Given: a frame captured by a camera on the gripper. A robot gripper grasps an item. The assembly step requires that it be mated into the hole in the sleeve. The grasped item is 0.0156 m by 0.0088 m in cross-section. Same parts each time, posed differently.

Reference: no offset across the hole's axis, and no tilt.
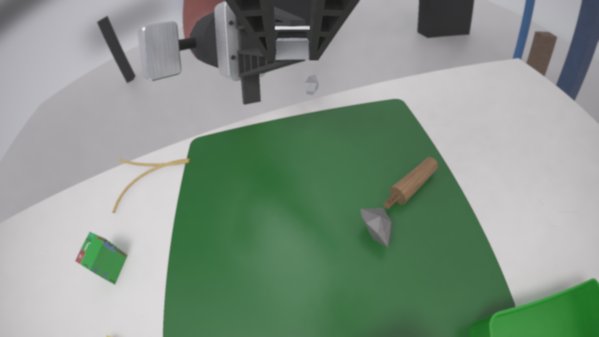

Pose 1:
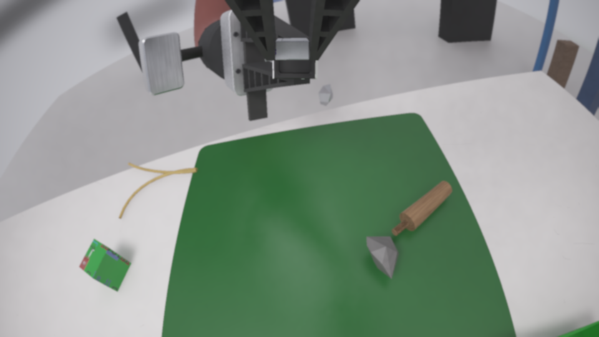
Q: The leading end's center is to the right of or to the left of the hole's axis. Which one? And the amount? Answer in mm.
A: Left, 0.5 mm

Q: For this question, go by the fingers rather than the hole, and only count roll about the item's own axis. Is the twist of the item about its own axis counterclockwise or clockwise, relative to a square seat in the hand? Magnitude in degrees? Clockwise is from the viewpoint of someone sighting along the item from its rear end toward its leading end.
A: Counterclockwise, 0.4°

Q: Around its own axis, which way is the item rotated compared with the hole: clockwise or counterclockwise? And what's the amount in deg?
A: Counterclockwise, 0.4°

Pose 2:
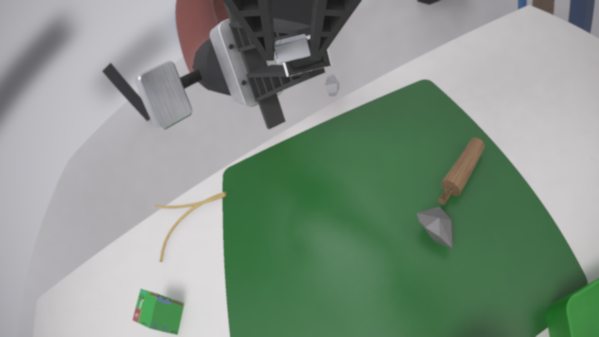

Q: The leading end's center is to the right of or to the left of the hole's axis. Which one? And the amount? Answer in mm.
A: Left, 7.2 mm

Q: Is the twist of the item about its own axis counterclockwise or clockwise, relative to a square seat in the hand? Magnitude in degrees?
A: Counterclockwise, 14.4°

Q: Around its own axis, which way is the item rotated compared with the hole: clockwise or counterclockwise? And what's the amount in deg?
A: Clockwise, 0.7°

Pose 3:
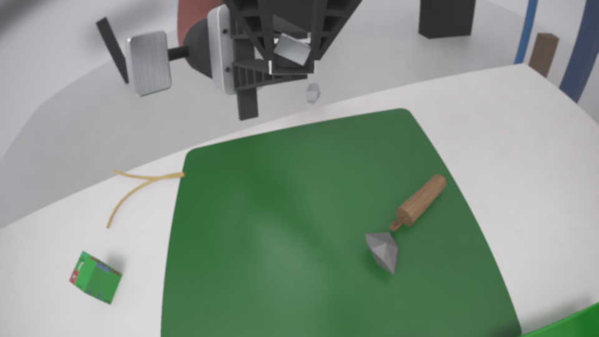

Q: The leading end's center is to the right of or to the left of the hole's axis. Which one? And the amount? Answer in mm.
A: Left, 0.2 mm

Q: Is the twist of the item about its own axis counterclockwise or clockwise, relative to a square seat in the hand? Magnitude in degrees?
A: Clockwise, 25.7°

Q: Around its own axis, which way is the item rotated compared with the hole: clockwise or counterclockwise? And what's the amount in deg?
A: Clockwise, 25.7°

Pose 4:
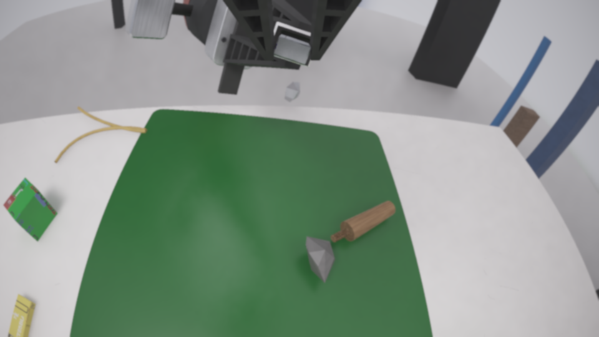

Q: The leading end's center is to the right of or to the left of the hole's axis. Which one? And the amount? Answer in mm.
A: Left, 0.5 mm

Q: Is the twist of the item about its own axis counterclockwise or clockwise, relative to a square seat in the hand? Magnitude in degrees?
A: Clockwise, 19.4°

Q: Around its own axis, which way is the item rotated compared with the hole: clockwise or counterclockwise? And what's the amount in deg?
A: 0.0°

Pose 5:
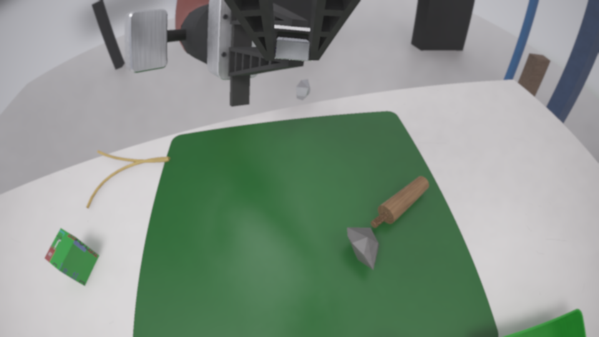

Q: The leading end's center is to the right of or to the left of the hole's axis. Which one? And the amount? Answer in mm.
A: Left, 0.2 mm

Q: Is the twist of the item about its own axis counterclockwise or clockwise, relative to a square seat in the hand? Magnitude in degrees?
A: Clockwise, 5.8°

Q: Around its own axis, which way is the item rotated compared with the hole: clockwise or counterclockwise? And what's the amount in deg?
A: 0.0°

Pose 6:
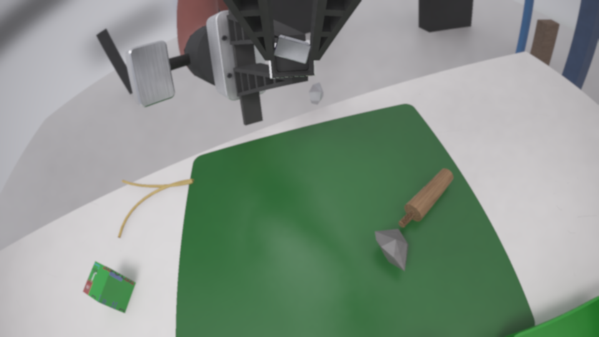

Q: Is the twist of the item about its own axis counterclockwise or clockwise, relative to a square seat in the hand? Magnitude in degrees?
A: Clockwise, 16.3°

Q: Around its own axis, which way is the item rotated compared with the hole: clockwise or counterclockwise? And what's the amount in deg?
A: Clockwise, 19.7°

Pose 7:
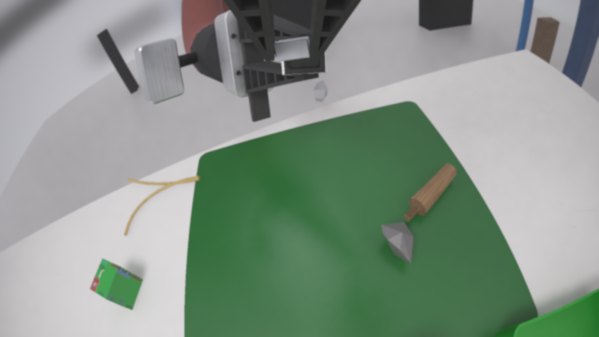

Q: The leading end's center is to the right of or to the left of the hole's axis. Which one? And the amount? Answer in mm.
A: Left, 5.3 mm

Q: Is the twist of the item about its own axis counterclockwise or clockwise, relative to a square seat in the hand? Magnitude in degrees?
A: Counterclockwise, 8.8°

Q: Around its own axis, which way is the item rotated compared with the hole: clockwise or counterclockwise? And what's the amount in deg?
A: Counterclockwise, 5.0°
